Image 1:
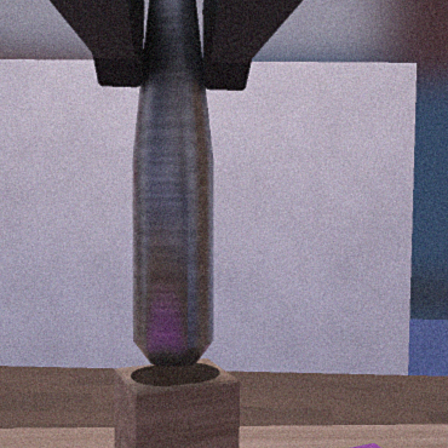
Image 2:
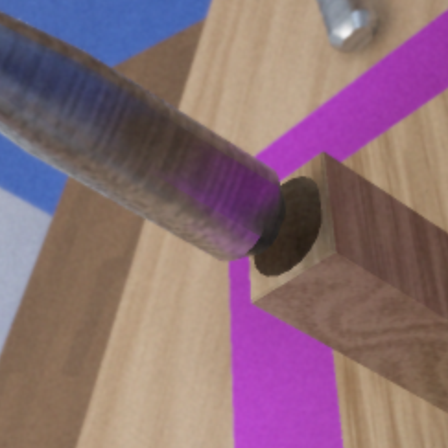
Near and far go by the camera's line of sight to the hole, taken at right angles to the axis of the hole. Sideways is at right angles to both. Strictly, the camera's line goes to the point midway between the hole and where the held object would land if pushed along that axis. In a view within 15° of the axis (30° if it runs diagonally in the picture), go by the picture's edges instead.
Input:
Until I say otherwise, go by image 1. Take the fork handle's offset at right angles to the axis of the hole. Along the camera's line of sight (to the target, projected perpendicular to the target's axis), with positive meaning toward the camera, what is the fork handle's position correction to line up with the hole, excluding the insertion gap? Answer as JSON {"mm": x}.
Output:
{"mm": 2.0}
